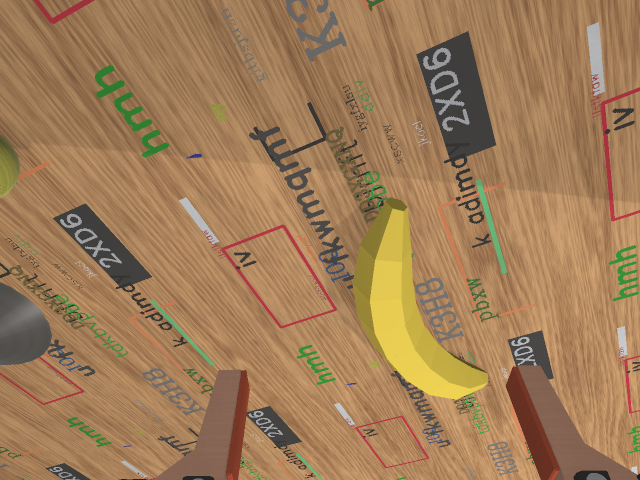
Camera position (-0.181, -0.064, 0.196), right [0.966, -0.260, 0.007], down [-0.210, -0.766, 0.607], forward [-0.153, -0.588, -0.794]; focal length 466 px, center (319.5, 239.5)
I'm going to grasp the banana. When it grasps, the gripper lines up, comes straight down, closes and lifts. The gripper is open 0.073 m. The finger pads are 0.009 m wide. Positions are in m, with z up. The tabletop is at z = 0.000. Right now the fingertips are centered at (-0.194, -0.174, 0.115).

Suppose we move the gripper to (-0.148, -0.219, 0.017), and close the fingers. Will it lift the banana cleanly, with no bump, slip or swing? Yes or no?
No

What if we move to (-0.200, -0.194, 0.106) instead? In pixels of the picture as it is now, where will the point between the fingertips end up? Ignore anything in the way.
(367, 393)

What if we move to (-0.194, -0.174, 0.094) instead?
(371, 320)

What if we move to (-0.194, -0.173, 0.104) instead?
(373, 343)

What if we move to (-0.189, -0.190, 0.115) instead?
(401, 407)

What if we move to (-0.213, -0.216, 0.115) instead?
(345, 459)

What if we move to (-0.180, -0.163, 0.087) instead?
(404, 273)

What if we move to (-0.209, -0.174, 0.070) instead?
(323, 280)
